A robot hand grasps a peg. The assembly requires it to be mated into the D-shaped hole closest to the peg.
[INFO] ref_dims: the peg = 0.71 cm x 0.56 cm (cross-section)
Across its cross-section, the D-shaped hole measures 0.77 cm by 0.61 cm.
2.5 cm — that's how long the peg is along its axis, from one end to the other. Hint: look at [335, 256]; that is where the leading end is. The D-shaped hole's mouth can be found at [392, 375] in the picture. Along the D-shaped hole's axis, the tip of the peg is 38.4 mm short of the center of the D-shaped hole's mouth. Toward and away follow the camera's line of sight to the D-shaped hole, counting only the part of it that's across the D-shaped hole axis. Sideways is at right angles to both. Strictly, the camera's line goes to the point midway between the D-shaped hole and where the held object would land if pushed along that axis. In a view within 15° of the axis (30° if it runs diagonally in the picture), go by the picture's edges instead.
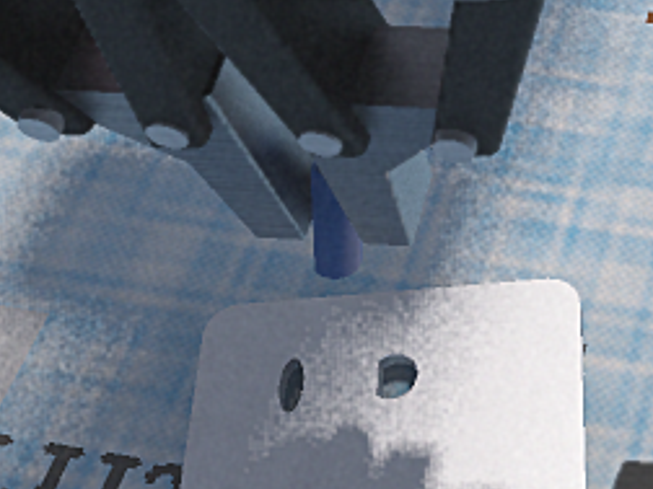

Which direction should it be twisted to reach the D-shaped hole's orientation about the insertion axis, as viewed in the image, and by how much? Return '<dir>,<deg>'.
counterclockwise,12
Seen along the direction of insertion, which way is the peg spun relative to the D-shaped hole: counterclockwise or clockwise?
It's spun clockwise.
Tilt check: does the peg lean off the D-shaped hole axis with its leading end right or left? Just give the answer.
Left
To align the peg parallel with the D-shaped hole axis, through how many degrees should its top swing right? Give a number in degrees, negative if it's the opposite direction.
-12
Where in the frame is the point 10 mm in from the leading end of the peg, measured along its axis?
[335, 217]
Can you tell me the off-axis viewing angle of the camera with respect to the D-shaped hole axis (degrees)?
29
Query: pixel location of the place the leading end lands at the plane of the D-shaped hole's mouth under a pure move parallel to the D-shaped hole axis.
[391, 376]
